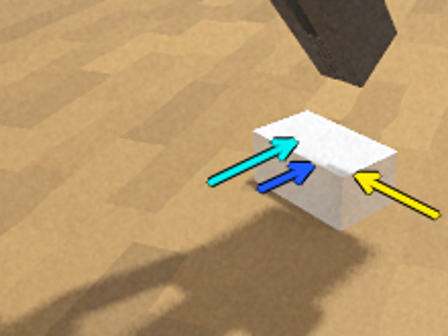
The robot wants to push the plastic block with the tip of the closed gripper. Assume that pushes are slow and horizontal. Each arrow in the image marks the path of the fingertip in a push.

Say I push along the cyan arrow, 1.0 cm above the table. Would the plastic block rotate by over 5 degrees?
Yes

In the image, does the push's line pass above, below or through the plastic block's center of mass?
Above it

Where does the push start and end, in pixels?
From (211, 182) to (292, 142)
